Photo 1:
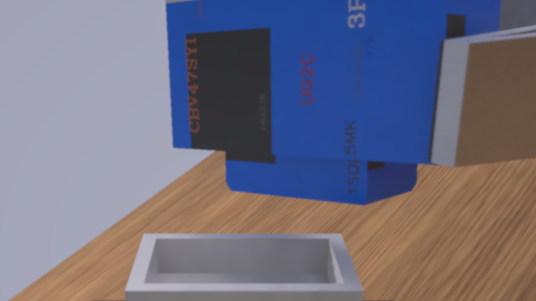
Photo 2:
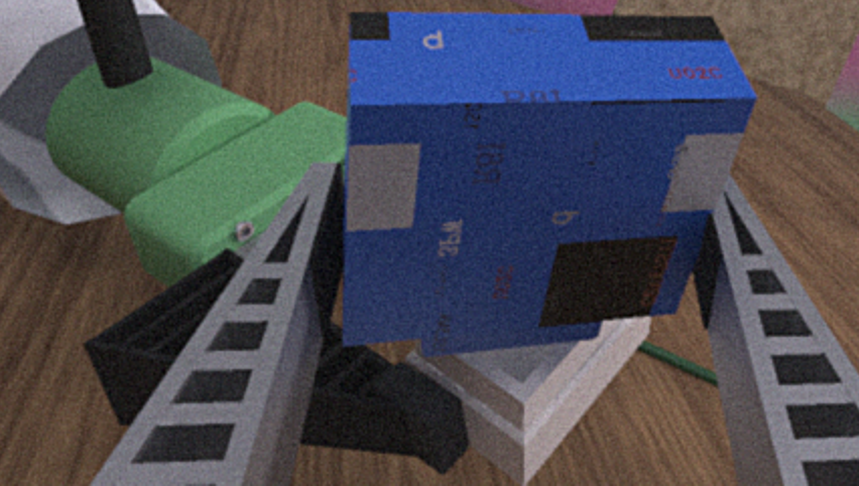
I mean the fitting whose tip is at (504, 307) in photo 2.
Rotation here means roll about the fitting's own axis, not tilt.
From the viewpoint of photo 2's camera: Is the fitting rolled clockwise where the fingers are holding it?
no
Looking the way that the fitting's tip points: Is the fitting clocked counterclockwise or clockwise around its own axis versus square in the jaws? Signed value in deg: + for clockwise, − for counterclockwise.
-10
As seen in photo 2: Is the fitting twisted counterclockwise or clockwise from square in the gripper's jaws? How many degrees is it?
counterclockwise, 10°
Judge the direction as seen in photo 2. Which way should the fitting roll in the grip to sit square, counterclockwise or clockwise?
clockwise
